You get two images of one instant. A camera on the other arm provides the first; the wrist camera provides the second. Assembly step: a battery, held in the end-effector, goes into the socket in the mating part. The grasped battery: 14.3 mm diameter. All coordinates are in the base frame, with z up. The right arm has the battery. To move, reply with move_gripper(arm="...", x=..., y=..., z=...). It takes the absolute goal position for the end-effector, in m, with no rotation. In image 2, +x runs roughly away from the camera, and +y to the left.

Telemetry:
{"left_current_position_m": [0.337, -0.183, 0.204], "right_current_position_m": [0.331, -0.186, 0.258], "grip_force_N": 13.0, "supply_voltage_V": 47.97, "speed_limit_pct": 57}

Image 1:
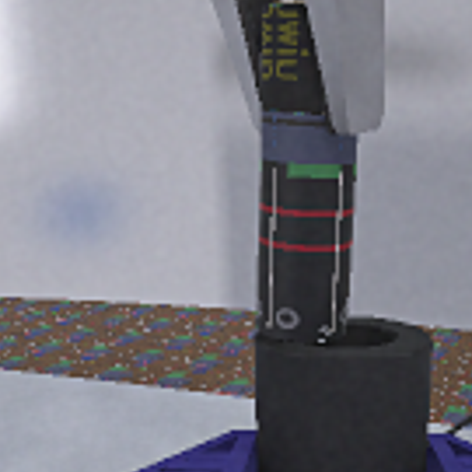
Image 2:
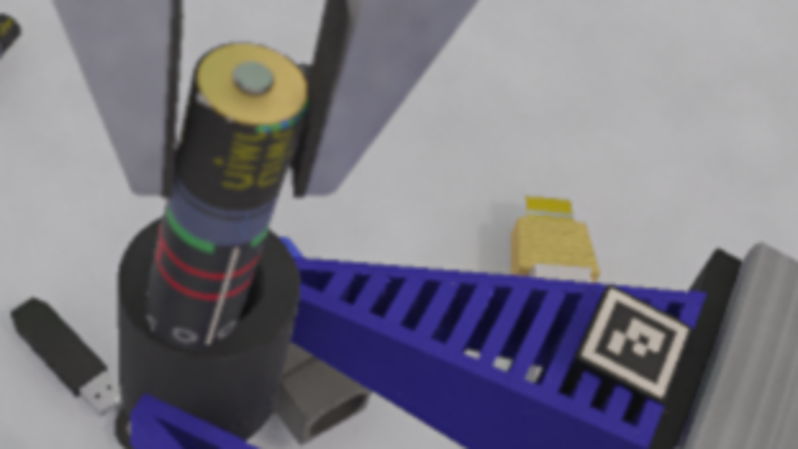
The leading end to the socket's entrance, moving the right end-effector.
move_gripper(arm="right", x=0.337, y=-0.189, z=0.257)
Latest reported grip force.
13.0 N
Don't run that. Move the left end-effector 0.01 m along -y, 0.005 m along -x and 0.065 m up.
move_gripper(arm="left", x=0.332, y=-0.193, z=0.269)
